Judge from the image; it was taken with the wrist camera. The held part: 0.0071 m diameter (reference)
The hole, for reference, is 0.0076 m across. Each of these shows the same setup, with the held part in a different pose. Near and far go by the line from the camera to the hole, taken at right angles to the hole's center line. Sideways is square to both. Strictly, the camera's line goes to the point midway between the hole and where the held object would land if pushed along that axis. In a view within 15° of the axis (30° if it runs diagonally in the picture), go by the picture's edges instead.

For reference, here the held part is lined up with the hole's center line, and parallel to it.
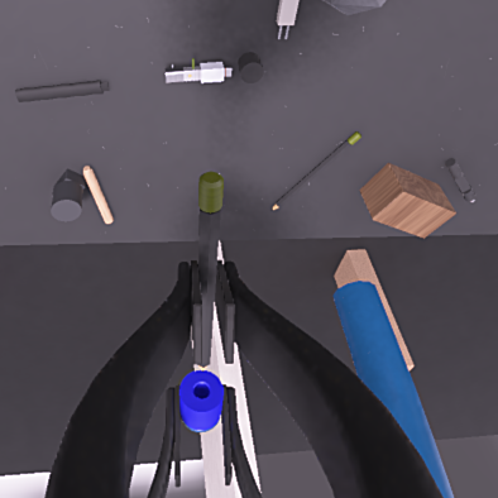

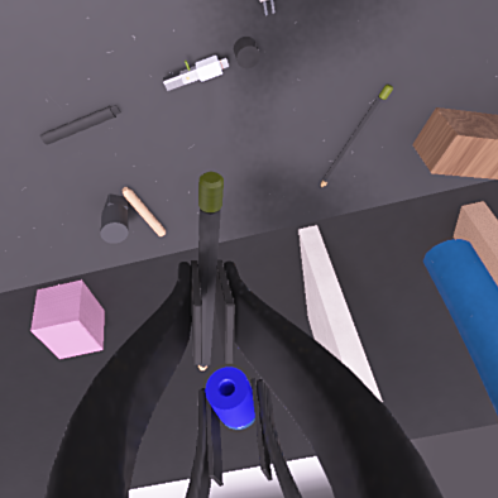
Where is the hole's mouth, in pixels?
[226, 387]
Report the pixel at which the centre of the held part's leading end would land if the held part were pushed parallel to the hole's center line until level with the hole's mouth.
[214, 390]
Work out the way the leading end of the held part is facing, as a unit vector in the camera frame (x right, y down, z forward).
[-0.02, 0.70, 0.71]

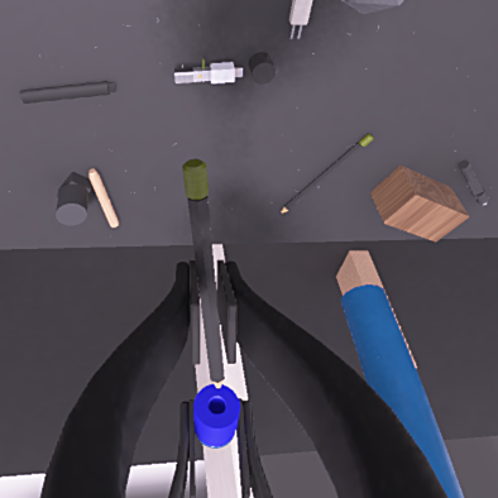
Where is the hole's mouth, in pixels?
[217, 405]
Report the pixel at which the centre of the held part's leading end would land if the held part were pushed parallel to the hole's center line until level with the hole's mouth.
[217, 404]
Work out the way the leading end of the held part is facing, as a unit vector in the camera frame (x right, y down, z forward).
[0.09, 0.79, 0.60]

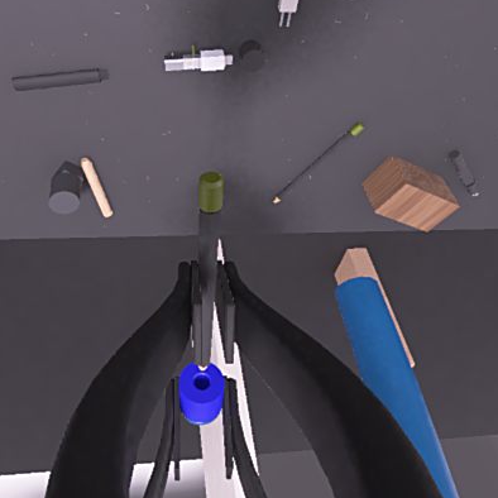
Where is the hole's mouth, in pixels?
[201, 381]
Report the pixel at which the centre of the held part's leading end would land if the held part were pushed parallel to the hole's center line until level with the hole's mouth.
[202, 381]
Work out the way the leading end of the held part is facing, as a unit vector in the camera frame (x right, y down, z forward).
[-0.02, 0.70, 0.71]

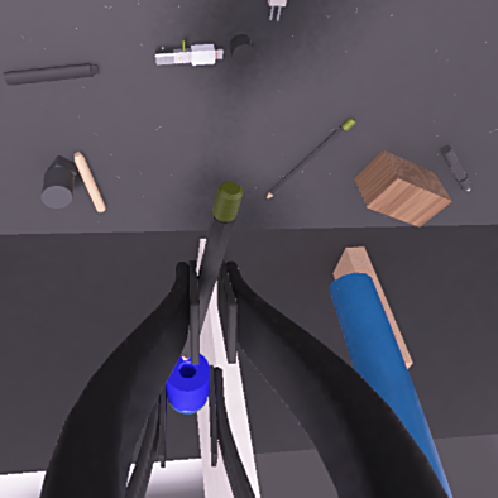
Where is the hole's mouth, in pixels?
[187, 369]
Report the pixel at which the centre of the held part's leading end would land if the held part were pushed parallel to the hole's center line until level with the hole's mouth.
[184, 369]
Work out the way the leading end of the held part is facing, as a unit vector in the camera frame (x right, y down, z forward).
[-0.14, 0.64, 0.76]

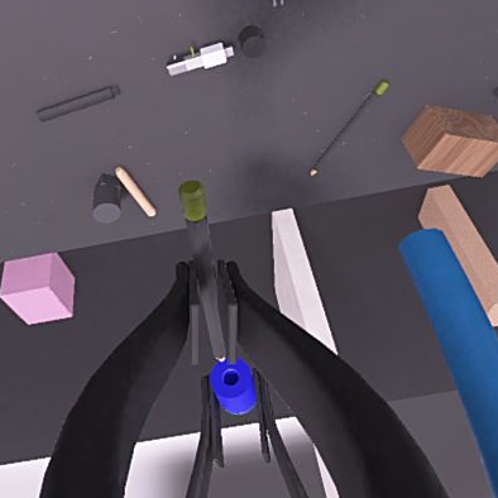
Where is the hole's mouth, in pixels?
[230, 377]
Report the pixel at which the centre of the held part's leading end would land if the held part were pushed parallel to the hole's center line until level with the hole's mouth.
[231, 383]
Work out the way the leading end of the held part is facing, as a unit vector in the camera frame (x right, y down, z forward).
[0.11, 0.64, 0.76]

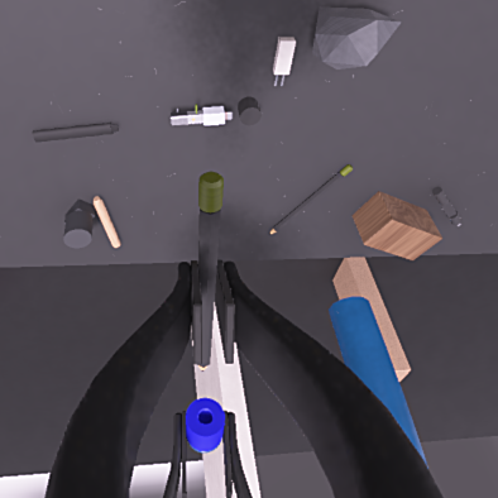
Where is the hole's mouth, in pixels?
[205, 416]
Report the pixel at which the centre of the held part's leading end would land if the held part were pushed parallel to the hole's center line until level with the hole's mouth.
[200, 422]
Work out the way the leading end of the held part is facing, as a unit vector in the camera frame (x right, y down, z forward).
[-0.02, 0.70, 0.71]

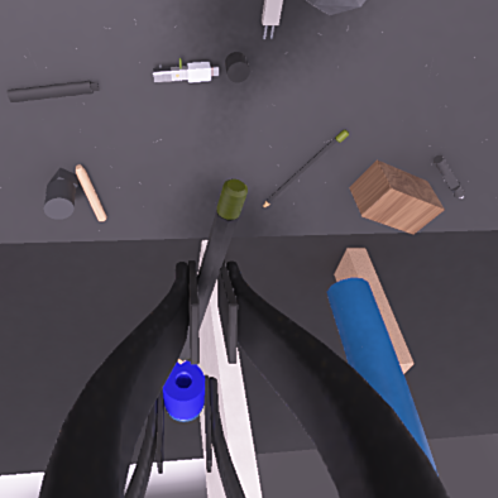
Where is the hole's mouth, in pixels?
[183, 380]
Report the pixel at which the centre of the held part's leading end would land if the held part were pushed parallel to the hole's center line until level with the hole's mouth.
[180, 387]
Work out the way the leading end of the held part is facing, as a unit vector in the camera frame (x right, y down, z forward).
[-0.17, 0.65, 0.74]
